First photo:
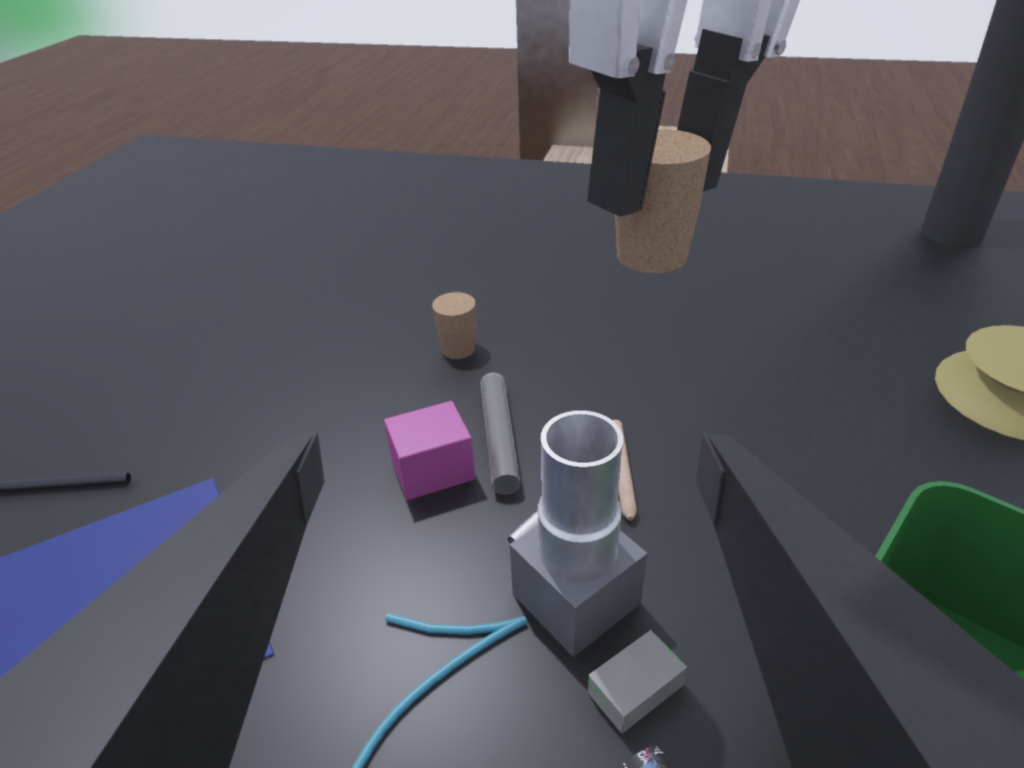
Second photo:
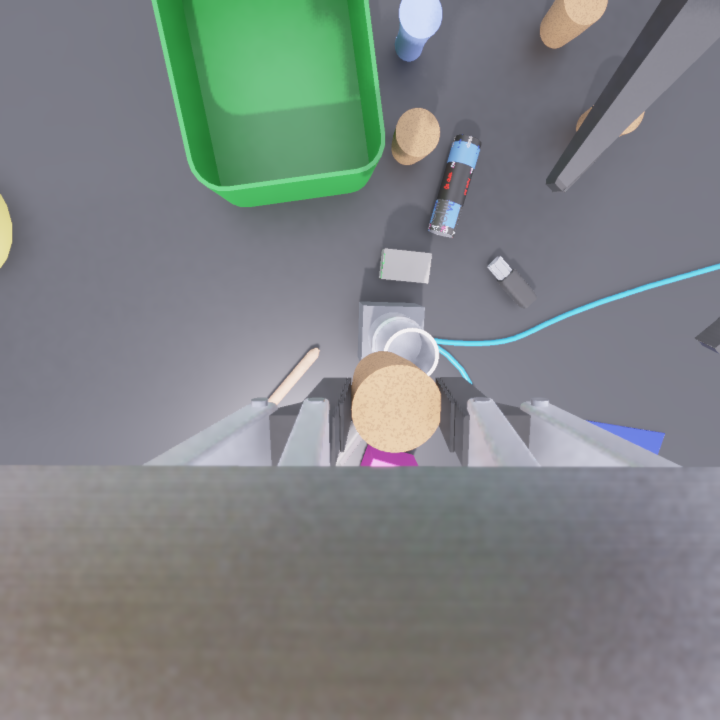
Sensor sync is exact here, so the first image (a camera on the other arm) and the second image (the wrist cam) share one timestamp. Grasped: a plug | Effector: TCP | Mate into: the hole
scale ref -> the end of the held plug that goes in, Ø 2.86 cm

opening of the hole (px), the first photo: (581, 437)
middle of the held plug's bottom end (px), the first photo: (651, 255)
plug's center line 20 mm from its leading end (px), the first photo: (656, 202)
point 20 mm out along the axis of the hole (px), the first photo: (583, 399)
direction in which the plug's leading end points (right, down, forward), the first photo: [0.03, 0.78, 0.62]
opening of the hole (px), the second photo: (411, 356)
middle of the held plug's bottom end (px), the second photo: (382, 379)
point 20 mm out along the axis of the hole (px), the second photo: (418, 363)
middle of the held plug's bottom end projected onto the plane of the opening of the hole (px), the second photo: (365, 347)
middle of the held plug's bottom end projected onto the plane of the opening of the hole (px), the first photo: (636, 414)
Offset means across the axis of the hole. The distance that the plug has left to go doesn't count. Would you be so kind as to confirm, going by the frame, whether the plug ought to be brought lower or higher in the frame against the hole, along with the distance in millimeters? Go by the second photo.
Lower, 5.6 mm
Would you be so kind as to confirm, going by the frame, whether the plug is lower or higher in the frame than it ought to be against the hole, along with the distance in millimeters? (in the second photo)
Higher, 5.6 mm
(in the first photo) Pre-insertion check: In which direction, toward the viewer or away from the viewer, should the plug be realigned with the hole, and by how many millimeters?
Toward the viewer, 16.7 mm
